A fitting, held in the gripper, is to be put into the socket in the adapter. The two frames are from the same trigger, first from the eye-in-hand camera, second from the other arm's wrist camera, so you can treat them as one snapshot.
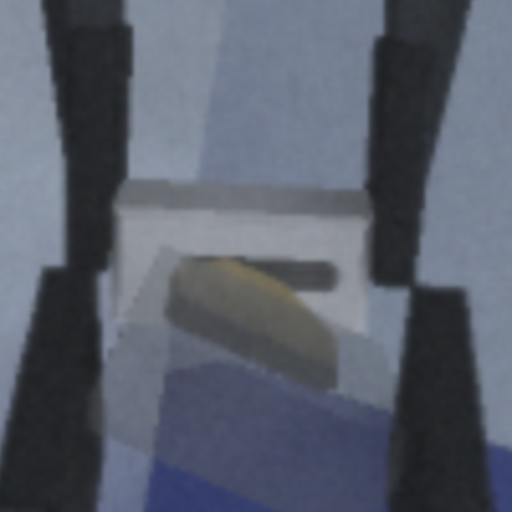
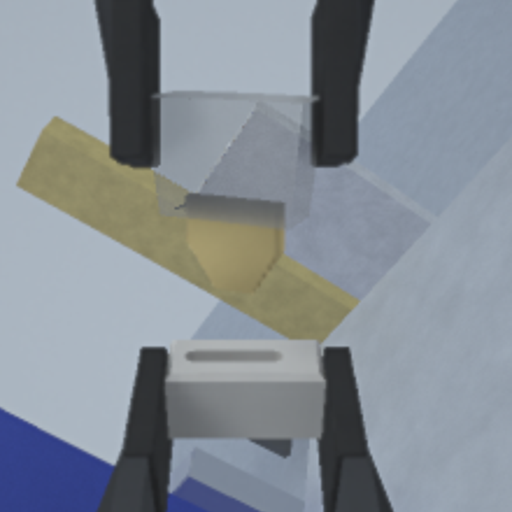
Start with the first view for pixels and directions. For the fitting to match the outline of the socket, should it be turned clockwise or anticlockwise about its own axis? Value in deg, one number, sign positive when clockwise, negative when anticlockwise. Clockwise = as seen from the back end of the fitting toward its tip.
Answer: -24

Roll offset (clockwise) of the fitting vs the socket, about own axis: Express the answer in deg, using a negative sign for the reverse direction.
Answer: +24

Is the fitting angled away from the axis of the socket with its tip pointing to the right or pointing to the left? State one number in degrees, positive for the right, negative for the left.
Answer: 0

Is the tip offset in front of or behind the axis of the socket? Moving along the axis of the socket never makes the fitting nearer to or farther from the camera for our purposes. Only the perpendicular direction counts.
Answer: In front

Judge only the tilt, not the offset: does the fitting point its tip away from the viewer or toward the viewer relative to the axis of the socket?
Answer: Toward

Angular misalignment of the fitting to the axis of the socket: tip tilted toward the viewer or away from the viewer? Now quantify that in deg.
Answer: 7° toward

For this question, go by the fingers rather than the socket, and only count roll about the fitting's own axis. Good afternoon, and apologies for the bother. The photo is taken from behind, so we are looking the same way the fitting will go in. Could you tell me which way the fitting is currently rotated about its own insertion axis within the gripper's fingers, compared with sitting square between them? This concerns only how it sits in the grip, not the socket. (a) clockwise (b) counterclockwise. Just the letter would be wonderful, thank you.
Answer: a

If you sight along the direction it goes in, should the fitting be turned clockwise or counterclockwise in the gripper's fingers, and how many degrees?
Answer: Counterclockwise, 24 degrees
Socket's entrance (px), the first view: (258, 273)
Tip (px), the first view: (255, 276)
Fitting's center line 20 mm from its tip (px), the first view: (251, 357)
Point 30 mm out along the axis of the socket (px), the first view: (254, 355)
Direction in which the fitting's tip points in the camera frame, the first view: [0.03, -0.44, 0.90]
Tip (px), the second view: (234, 290)
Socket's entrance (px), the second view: (234, 356)
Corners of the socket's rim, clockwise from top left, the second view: (186, 350), (282, 350), (283, 361), (185, 361)
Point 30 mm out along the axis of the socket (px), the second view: (232, 222)
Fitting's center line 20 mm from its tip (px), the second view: (234, 186)
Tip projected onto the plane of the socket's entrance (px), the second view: (235, 370)
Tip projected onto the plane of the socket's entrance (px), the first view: (258, 233)
